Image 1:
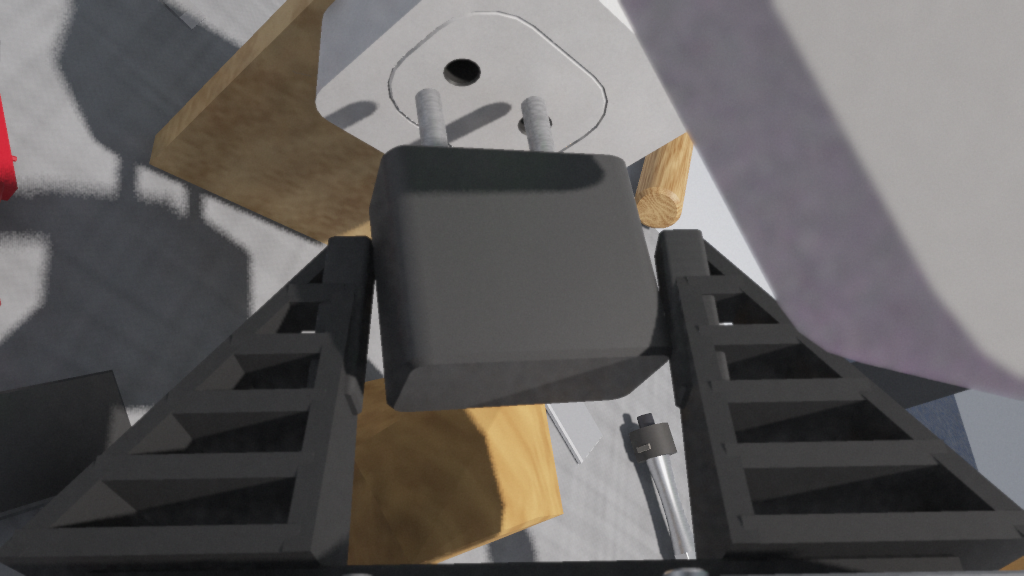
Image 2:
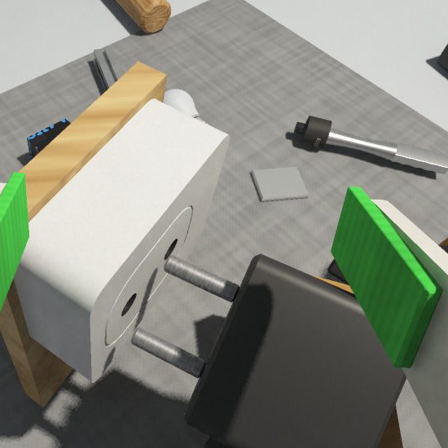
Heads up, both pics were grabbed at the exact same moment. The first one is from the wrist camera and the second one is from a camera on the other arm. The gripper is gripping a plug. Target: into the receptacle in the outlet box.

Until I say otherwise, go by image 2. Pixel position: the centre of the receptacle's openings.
(150, 276)
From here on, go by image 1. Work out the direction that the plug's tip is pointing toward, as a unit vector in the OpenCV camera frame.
[-0.15, -0.89, 0.43]
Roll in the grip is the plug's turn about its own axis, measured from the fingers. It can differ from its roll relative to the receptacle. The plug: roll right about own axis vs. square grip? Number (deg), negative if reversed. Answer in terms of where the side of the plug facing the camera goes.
17
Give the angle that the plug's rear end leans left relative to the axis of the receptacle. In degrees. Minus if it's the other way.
-5
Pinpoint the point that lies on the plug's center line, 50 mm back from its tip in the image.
(528, 366)
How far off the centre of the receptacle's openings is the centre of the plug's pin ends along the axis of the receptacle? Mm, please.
3.2 mm
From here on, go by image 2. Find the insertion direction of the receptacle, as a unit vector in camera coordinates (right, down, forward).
[-0.81, -0.48, 0.34]
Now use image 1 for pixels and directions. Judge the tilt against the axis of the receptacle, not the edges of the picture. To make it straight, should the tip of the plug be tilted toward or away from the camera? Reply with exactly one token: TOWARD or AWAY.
AWAY
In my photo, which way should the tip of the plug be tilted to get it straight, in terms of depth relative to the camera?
Away from the camera
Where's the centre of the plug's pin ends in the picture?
(481, 98)
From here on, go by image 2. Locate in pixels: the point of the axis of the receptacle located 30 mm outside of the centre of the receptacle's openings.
(261, 345)
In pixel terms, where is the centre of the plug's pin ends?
(150, 298)
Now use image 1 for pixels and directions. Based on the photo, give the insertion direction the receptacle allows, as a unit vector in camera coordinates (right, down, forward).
[-0.06, -0.85, 0.52]
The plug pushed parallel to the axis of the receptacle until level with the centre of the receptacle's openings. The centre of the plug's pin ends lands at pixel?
(480, 85)
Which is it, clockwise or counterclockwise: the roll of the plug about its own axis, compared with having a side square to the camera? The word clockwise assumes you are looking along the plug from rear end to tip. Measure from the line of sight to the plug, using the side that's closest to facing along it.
Clockwise
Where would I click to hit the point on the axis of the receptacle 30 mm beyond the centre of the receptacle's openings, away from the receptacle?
(510, 236)
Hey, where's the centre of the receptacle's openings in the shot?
(500, 99)
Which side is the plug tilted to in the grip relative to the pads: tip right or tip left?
Left
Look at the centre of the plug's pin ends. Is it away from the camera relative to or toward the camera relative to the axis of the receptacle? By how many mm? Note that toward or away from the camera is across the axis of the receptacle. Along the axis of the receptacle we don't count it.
Toward, 4.0 mm
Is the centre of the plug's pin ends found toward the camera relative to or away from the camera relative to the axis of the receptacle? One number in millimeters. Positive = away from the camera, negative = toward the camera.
-4.0
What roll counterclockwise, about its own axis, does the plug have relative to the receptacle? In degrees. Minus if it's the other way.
31
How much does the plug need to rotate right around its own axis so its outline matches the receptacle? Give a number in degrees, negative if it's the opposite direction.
31
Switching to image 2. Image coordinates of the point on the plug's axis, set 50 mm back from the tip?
(362, 401)
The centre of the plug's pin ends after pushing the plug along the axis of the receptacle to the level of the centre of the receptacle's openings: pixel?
(139, 291)
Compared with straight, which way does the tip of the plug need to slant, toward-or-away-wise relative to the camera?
Away from the camera
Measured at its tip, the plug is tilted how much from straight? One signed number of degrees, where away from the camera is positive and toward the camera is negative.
-3°
